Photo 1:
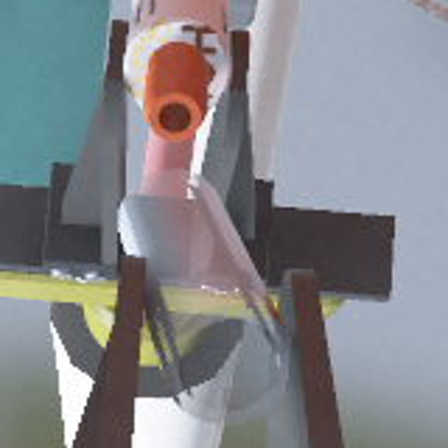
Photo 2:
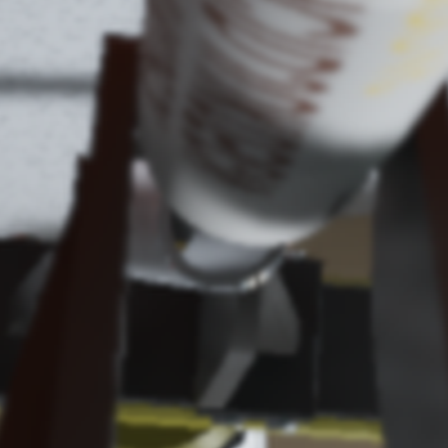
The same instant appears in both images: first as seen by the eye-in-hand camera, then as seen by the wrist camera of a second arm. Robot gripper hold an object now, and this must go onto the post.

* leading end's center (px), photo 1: (170, 217)
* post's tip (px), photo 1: (175, 117)
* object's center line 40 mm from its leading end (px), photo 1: (226, 357)
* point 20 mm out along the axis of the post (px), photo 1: (171, 175)
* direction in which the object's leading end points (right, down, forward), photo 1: [-0.09, -0.41, 0.91]
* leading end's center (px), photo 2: (223, 219)
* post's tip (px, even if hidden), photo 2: (243, 165)
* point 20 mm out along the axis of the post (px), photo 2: (231, 200)
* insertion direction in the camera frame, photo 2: [-0.03, -0.19, -0.98]
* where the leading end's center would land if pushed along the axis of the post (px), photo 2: (242, 166)
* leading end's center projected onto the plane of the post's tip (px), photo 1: (175, 118)
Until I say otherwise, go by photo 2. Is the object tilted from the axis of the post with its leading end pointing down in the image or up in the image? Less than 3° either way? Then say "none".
down
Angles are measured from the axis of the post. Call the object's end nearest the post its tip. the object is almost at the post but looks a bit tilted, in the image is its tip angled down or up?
its tip is angled down.
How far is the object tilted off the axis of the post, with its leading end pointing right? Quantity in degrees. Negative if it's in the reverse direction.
+8
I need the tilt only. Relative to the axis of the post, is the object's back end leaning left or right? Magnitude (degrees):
left, 8°
